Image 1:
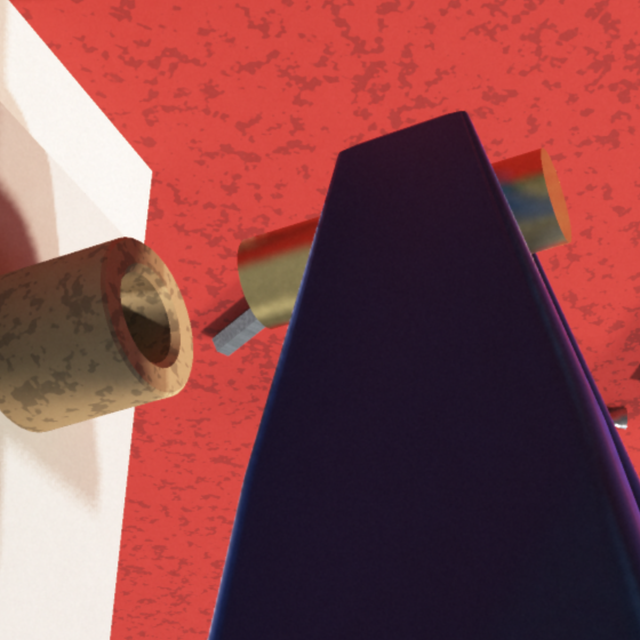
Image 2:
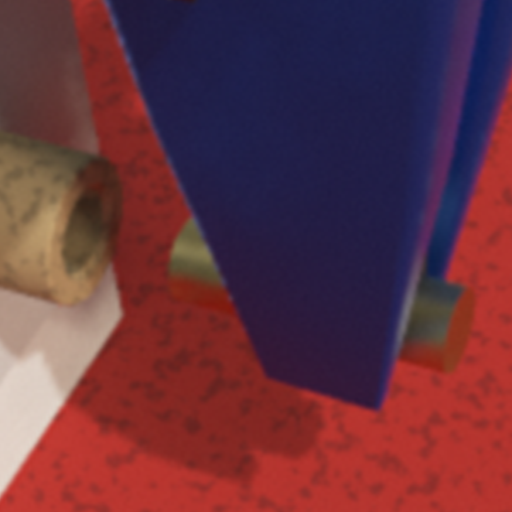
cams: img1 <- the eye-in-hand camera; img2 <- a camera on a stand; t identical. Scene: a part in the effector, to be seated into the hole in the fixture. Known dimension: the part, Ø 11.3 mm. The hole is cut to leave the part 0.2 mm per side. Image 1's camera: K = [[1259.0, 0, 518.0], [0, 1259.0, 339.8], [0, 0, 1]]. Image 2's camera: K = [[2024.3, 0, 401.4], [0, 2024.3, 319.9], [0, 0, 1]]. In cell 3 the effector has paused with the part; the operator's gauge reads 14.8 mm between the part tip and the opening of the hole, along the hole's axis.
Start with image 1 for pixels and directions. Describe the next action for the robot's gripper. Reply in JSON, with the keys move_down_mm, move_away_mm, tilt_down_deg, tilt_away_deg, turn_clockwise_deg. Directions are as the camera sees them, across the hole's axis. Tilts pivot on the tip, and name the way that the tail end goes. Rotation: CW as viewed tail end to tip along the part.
{"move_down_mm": -0.1, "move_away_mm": 0.1, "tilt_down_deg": 0, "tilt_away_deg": 0, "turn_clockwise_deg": 0}
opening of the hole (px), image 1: (151, 315)
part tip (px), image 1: (260, 283)
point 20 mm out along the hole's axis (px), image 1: (299, 271)
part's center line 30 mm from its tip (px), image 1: (493, 214)
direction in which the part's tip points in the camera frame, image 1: [-0.94, 0.26, 0.20]
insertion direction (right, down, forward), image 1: [-0.94, 0.26, 0.20]
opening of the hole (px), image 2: (87, 232)
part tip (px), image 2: (188, 258)
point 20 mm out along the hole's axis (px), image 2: (224, 268)
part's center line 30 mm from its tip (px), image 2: (402, 315)
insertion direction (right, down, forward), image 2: [-0.93, -0.25, 0.28]
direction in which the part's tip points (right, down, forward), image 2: [-0.93, -0.25, 0.28]
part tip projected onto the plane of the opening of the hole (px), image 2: (87, 231)
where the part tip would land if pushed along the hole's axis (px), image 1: (151, 316)
